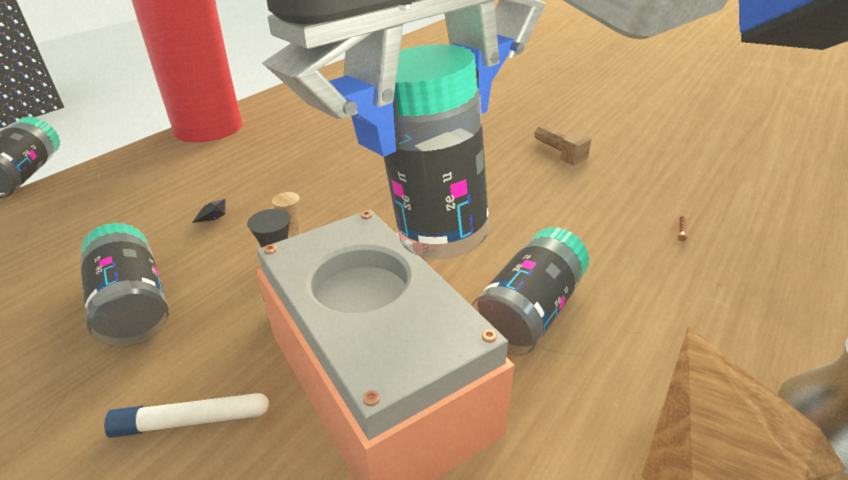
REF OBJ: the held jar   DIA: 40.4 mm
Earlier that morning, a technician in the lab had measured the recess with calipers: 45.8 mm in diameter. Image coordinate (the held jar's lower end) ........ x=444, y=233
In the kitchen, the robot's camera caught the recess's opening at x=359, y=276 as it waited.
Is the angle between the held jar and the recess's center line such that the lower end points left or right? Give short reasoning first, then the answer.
Lower end at x=444, y=233
50 mm back along its center line: x=430, y=131
If it were straight, that would be at x=444, y=130
The difference has a component of 13.7 px left
At about 2.54 px/mm, that's 13.7 / 2.54 = 5.4 mm
Its tail end leans asin(5.4 / 50) = 6° that way, so its lower end points right
=> Right
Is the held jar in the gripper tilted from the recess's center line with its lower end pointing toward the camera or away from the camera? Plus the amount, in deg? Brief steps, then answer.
If it were straight, the held jar would be seen about 54° from end-on
It's seen about 53° from end-on
Its tail end leans 54 - 53 = 1° toward the camera, so its lower end points away from the camera
=> Away, 1 degree
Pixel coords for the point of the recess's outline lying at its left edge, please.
x=310, y=279
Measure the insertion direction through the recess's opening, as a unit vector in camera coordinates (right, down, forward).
[0.02, 0.80, 0.60]
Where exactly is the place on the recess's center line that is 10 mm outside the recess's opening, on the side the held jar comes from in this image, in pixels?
x=357, y=259
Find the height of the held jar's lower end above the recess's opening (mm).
23.2 mm
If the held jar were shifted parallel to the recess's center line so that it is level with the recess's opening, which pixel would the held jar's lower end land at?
x=444, y=272
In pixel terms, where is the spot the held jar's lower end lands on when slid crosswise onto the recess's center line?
x=354, y=236
